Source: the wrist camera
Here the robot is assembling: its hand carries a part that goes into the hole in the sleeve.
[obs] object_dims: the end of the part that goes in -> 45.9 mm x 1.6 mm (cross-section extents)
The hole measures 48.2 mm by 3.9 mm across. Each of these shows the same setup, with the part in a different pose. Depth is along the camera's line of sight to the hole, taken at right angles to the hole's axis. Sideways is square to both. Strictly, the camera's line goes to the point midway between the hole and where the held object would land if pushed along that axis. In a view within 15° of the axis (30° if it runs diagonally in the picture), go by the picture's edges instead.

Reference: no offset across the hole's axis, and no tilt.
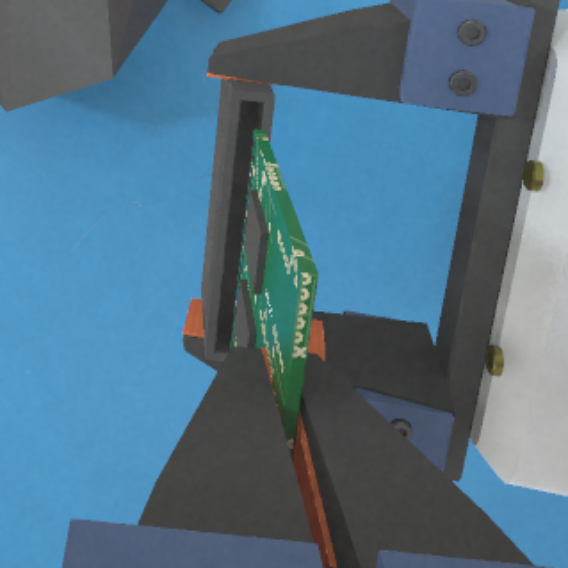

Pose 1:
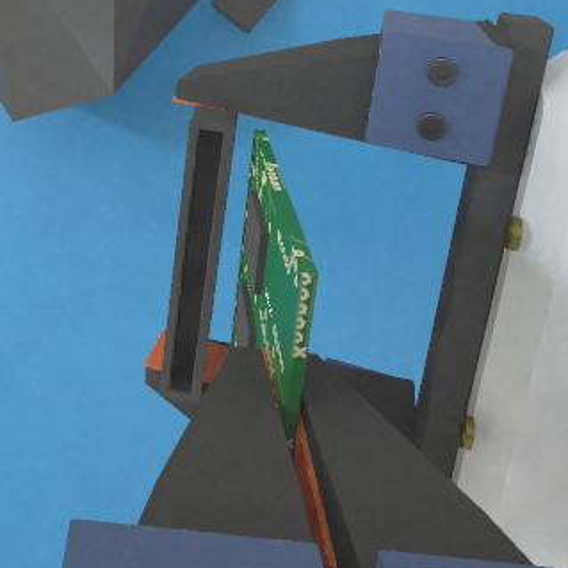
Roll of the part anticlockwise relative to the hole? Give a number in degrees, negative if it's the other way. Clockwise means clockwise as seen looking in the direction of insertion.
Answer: 1
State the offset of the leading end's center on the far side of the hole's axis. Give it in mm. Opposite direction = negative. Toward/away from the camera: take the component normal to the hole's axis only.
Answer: -3.8
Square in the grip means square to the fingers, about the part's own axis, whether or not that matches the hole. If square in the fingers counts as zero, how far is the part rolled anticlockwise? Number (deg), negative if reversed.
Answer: 0

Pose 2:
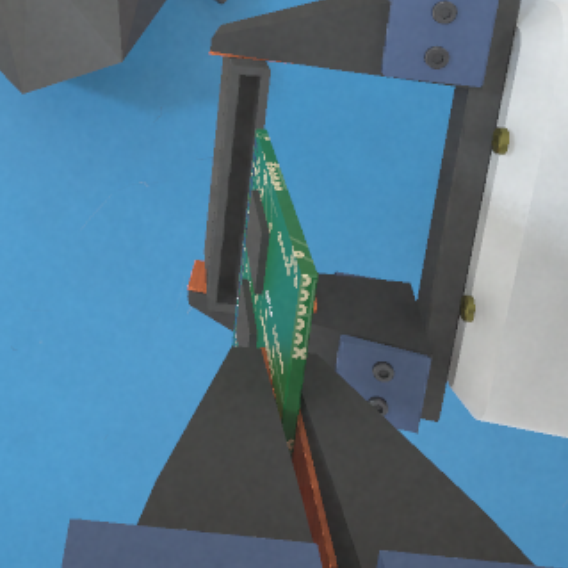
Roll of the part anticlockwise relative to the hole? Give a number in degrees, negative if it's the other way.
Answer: 0
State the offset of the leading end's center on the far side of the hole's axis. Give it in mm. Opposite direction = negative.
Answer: 0.5
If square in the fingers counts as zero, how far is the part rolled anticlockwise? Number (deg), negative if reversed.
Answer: 0

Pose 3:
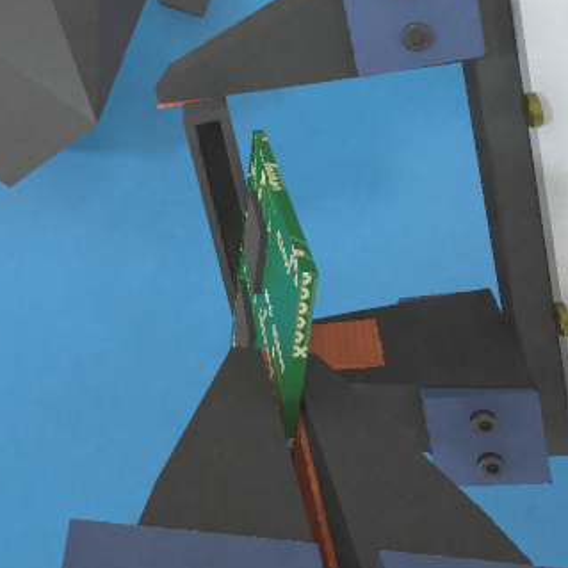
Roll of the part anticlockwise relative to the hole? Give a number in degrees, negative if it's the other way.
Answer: -18
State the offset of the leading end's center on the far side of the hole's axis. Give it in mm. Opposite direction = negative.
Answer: 0.4
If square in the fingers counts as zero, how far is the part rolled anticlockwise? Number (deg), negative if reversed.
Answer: 0

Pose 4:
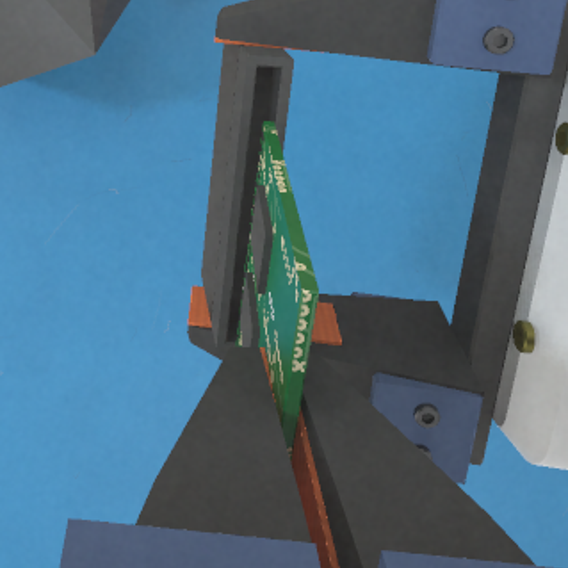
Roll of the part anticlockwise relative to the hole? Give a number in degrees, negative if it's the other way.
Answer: 0
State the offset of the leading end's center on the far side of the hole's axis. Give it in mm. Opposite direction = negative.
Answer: 5.5
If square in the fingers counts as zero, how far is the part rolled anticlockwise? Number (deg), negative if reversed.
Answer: 0

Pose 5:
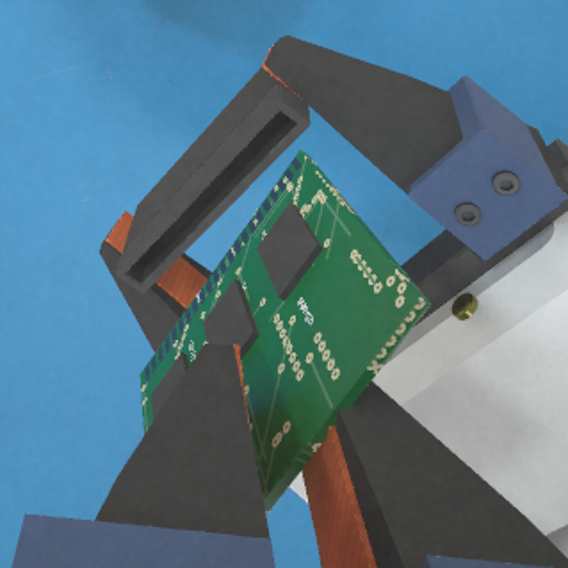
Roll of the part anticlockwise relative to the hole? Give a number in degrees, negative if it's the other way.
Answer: 3
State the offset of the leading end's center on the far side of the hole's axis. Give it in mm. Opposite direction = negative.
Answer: -2.2
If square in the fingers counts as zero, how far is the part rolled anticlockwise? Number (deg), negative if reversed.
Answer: -29

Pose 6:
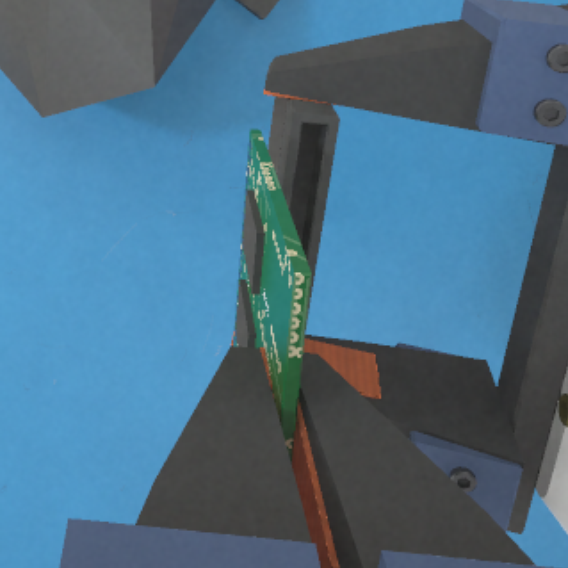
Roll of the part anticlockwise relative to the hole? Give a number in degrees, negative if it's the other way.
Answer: 3
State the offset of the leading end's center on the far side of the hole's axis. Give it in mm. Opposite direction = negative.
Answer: -2.8
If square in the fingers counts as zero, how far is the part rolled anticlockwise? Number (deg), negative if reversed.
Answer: 2

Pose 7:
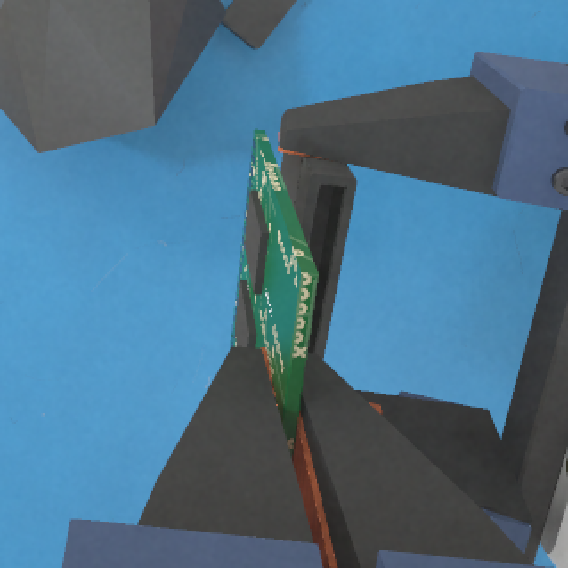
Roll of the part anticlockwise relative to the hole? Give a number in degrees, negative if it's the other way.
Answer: 2
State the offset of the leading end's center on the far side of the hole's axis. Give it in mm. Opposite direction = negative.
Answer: -12.8
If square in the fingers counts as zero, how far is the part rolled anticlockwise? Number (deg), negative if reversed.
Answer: 0
